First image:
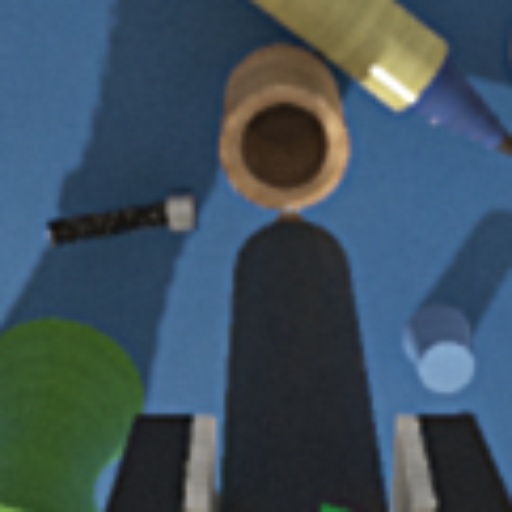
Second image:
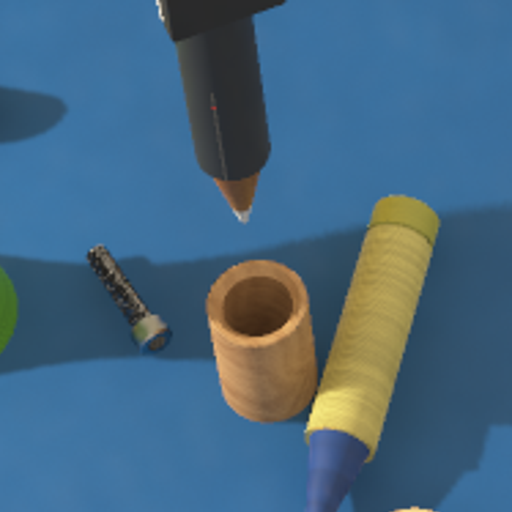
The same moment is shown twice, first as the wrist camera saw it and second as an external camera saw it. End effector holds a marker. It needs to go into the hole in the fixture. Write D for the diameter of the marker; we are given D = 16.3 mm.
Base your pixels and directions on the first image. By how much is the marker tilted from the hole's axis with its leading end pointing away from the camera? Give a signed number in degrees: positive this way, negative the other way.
0
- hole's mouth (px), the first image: [284, 149]
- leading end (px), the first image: [288, 211]
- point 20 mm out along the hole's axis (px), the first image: [286, 183]
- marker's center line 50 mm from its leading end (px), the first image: [295, 347]
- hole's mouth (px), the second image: [257, 302]
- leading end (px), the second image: [244, 220]
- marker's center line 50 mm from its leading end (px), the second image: [222, 84]
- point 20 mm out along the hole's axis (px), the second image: [249, 255]
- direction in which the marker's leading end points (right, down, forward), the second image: [0.07, 0.64, 0.77]
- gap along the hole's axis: 34.3 mm
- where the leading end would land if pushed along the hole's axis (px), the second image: [257, 301]
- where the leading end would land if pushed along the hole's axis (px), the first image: [284, 148]

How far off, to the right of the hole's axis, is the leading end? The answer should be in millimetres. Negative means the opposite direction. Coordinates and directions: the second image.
0.1
